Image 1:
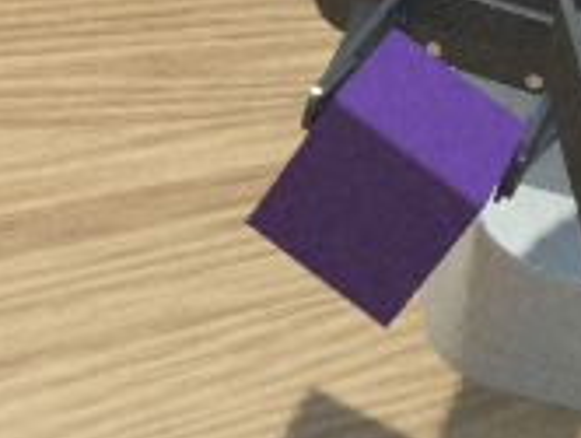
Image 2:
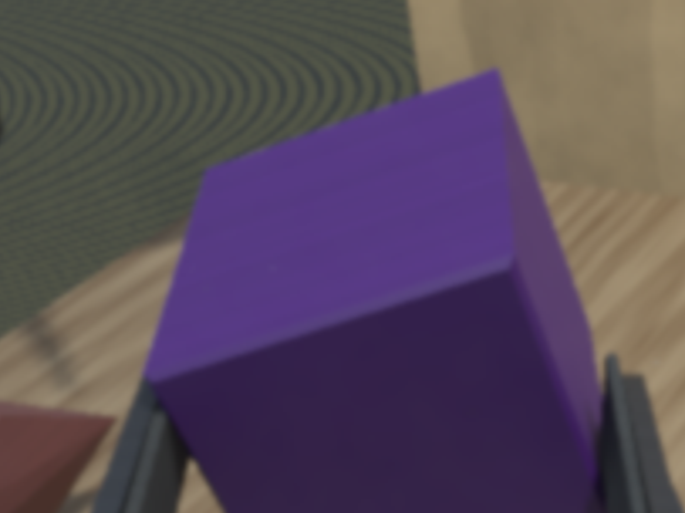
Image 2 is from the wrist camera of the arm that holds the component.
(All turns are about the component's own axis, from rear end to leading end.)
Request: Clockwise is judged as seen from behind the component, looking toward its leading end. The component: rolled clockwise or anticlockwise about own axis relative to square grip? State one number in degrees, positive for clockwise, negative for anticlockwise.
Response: -20
